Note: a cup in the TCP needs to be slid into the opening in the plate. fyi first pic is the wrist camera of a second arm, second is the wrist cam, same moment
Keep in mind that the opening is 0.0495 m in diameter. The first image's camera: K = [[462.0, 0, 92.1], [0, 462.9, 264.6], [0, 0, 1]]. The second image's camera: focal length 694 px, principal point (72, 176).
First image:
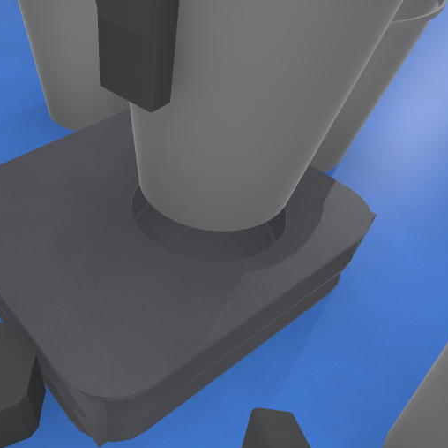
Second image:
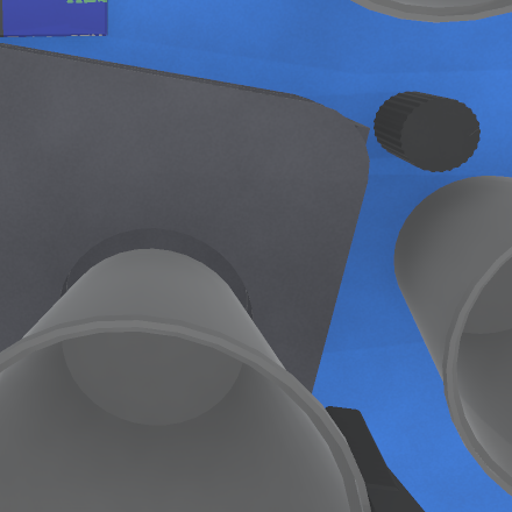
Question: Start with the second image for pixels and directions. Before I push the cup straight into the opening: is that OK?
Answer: Yes. It's lined up and straight, so slide it straight in.
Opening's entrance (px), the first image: (207, 204)
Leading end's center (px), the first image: (212, 178)
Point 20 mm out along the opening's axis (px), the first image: (217, 152)
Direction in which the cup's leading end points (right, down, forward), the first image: [0.04, 0.65, 0.76]
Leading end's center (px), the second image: (151, 339)
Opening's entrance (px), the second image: (153, 322)
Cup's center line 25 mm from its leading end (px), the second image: (147, 391)
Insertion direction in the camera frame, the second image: [0.15, -0.19, 0.97]
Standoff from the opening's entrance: 0.0104 m
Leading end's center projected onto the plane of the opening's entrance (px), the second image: (153, 322)
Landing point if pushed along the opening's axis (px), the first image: (207, 204)

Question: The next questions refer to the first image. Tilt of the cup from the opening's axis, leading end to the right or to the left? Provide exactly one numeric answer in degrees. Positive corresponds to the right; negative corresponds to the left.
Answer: 0

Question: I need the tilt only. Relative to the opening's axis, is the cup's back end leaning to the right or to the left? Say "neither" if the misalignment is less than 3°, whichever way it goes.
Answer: neither
